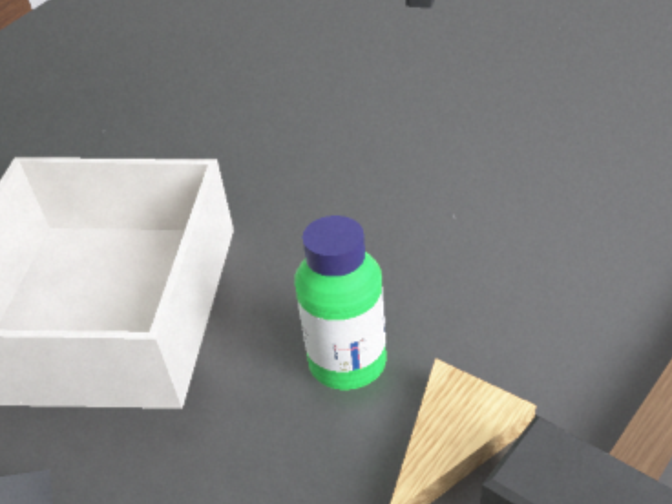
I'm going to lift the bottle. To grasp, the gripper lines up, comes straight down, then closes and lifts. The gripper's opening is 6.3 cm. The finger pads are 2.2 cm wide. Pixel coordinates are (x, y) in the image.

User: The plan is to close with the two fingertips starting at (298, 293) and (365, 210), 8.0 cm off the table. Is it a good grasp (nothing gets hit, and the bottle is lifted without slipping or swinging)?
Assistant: Yes.
